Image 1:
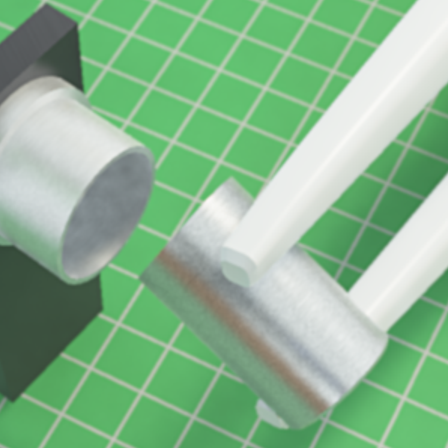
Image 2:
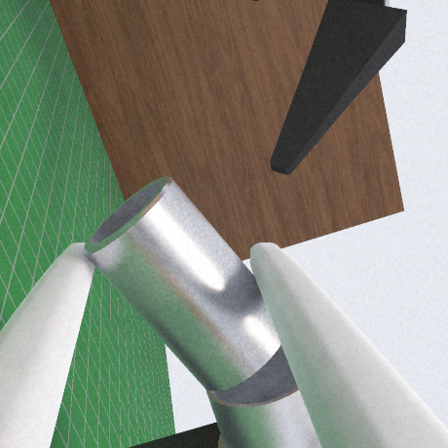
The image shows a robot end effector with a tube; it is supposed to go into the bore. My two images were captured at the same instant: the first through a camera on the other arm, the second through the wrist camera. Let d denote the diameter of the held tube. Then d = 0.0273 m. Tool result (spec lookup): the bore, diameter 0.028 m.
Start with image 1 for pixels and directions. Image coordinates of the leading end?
(184,228)
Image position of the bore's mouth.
(107,217)
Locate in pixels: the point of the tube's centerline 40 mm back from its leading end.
(322,366)
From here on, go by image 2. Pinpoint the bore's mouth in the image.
(260,372)
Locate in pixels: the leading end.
(243,348)
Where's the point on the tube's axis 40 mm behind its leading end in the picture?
(139,229)
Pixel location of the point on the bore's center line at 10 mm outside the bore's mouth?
(249,338)
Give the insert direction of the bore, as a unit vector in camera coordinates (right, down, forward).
[0.31, 0.93, 0.21]
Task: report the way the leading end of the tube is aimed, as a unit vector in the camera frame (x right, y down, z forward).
[0.64, 0.75, 0.18]
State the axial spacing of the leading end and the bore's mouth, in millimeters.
12.6 mm
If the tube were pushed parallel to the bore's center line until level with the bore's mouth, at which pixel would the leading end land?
(257,391)
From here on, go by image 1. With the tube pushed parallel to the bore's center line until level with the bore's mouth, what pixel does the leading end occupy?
(136,196)
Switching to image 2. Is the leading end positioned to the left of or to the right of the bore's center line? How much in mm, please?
Left, 2.3 mm
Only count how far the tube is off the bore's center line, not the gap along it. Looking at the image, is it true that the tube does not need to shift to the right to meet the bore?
No
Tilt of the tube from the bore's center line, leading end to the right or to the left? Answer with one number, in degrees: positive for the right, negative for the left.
+22
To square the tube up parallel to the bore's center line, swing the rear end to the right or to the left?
Right
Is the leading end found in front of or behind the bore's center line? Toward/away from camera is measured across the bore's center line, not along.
In front
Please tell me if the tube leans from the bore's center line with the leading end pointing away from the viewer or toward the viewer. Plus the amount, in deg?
0 degrees
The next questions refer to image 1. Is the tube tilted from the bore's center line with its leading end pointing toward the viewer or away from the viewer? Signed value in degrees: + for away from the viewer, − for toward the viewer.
-19
